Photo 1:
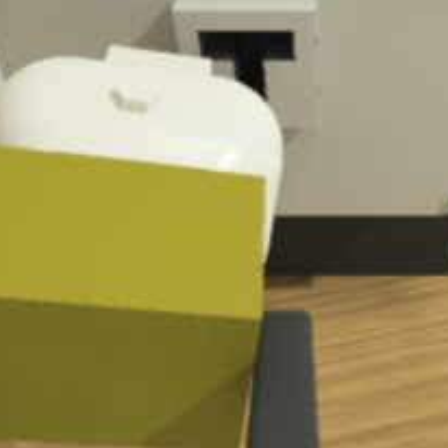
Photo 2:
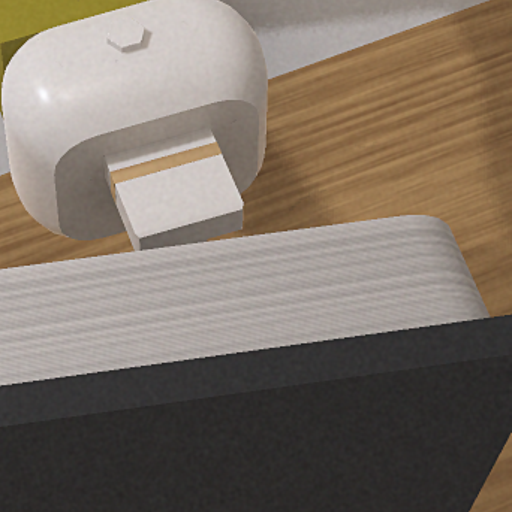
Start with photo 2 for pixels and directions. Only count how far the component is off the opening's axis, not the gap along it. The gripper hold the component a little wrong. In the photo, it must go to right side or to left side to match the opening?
Left side
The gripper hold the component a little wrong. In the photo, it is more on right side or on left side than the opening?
Right side
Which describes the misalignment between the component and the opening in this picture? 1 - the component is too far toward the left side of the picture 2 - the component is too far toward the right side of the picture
2
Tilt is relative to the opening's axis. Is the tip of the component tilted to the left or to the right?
The tip is tilted to the right.
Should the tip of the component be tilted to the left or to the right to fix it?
The tip should be tilted to the left.
